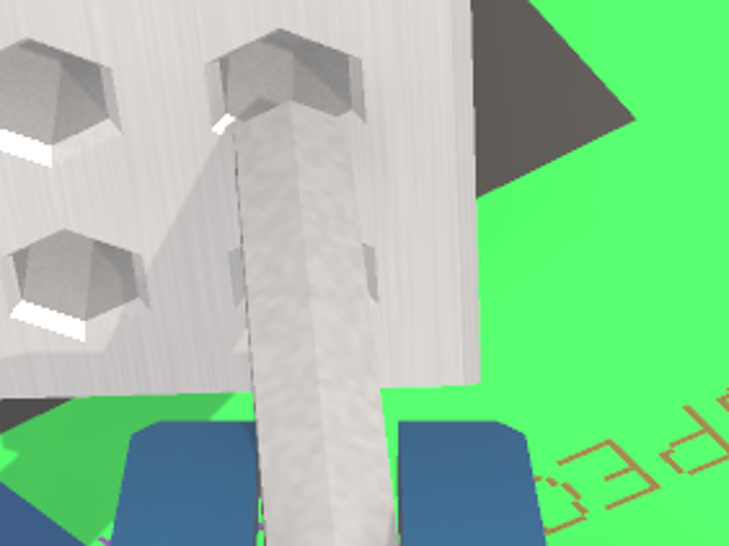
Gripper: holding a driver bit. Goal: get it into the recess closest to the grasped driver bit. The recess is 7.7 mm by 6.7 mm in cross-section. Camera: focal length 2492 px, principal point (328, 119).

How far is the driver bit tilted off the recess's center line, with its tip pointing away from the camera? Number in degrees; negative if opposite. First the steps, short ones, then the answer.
Tip at (290, 141)
20 mm back along its center line: (320, 441)
If it were straight, that would be at (280, 439)
The difference has a component of 2.6 px farther from the camera
At about 13.36 px/mm, that's 2.6 / 13.36 = 0.2 mm
Its rear end leans asin(0.2 / 20) = 1° that way, so its tip points closer to the camera
Answer: -1
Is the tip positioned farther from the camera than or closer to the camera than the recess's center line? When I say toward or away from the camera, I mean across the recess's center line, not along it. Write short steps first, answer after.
Tip at (290, 141), recess at (285, 95)
Gap along the axis ≈ 0.4 mm
Pushed straight in, it lands at (290, 135)
Its miss has a component of 40.4 px farther from the camera
Scale that way ≈ 13.7 px/mm
Offset = 40.4 / 13.7 = 2.9 mm
Answer: farther
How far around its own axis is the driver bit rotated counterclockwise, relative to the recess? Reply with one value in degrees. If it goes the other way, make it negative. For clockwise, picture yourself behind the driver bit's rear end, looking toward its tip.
-4
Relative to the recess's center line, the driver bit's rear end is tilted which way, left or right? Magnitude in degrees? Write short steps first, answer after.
Tip at (290, 141)
20 mm back along its center line: (320, 441)
If it were straight, that would be at (280, 439)
The difference has a component of 39.6 px right
At about 21.22 px/mm, that's 39.6 / 21.22 = 1.9 mm
Its rear end leans asin(1.9 / 20) = 5° that way, so its tip points left
Answer: 5 degrees right
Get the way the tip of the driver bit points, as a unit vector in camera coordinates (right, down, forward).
[-0.08, -0.70, 0.71]
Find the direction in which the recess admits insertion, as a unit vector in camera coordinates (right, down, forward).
[0.01, -0.70, 0.72]
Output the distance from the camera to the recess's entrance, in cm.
13.0 cm
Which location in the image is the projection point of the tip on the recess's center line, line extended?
(285, 100)
